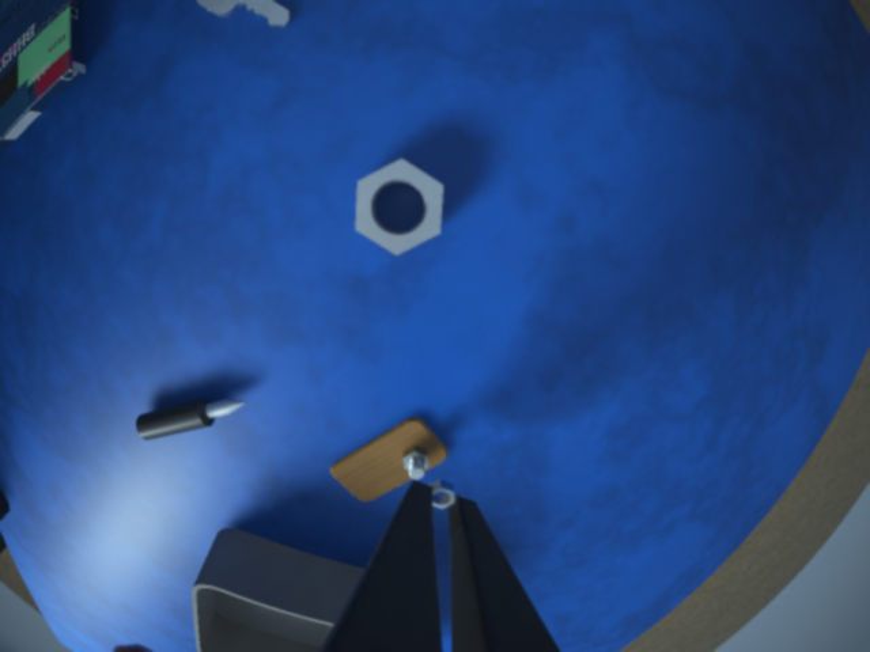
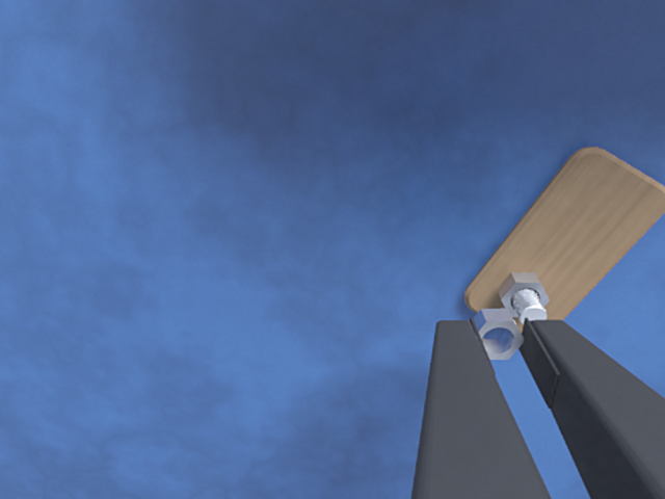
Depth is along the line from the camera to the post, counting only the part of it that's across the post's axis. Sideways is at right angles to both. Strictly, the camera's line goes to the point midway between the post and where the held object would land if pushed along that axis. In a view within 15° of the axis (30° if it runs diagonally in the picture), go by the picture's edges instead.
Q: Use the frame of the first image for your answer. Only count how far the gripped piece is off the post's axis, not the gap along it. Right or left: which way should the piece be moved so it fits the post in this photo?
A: left
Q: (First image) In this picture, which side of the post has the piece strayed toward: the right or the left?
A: It has strayed toward the right.
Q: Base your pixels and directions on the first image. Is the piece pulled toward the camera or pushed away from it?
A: pushed
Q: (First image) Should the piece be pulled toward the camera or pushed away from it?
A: pulled
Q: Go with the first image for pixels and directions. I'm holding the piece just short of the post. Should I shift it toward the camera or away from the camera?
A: I should shift it toward the camera.
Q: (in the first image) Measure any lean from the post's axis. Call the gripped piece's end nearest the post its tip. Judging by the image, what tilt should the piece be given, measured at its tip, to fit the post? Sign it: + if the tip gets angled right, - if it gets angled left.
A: -3°
